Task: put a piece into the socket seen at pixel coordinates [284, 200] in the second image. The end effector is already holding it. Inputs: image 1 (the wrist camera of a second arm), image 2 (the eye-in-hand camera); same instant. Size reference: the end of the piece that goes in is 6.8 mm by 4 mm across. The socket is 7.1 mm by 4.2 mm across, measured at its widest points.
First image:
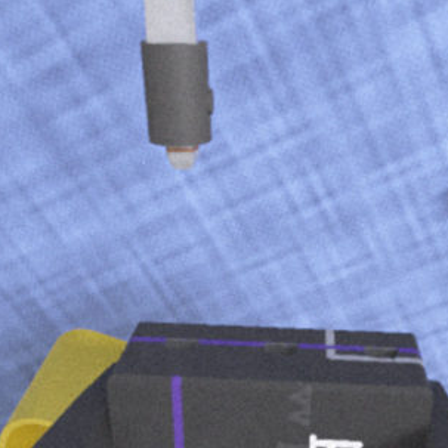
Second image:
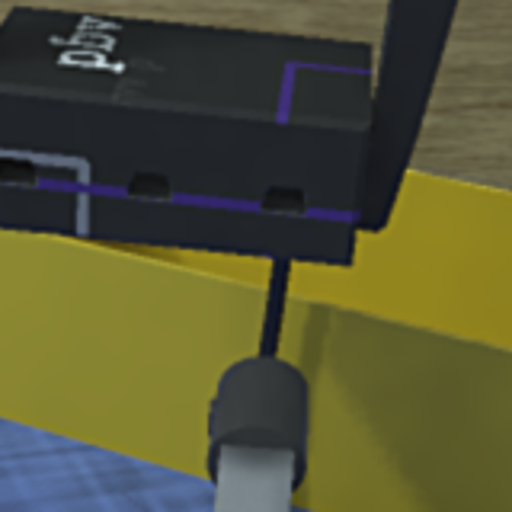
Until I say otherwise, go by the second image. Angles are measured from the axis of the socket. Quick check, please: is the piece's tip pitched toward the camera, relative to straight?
No
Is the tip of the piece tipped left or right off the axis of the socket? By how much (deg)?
1.0 deg left
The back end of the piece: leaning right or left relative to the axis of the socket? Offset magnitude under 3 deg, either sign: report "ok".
ok
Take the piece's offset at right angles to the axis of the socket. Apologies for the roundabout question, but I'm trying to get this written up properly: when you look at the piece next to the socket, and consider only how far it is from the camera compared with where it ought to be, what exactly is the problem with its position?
It's too far from the camera
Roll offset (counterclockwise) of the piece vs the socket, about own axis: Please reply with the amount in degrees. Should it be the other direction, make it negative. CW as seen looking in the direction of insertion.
+1.6
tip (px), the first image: (182, 168)
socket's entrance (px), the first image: (181, 344)
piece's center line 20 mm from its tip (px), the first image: (175, 66)
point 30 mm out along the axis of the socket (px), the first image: (174, 210)
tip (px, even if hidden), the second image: (265, 372)
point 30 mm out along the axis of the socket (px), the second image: (272, 287)
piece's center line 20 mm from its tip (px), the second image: (258, 447)
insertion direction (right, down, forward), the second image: [0.07, -0.54, 0.84]
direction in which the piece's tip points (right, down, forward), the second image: [0.05, -0.51, 0.86]
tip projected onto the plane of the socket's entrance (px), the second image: (279, 260)
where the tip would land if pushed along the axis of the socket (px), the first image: (188, 321)
